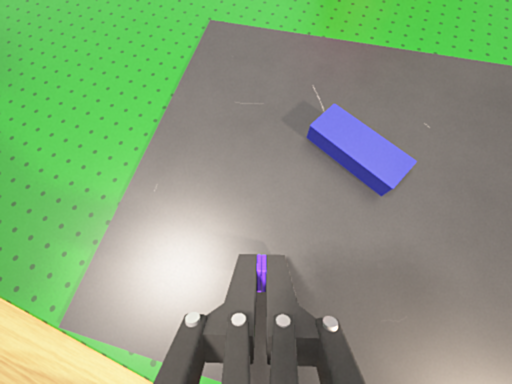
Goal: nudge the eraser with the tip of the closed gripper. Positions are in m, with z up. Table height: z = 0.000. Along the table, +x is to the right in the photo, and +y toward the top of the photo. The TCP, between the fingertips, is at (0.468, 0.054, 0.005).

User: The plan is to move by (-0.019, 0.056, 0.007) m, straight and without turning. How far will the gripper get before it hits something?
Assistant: All the way

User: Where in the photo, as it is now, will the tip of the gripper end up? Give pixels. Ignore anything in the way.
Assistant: (228, 163)

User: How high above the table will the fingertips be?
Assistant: 0.012 m

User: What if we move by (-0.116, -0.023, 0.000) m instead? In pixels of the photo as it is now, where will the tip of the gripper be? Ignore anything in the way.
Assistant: (28, 312)

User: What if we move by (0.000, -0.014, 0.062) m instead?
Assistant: (262, 308)

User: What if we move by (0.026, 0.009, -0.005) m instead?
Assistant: (307, 247)

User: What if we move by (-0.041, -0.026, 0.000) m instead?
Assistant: (177, 319)
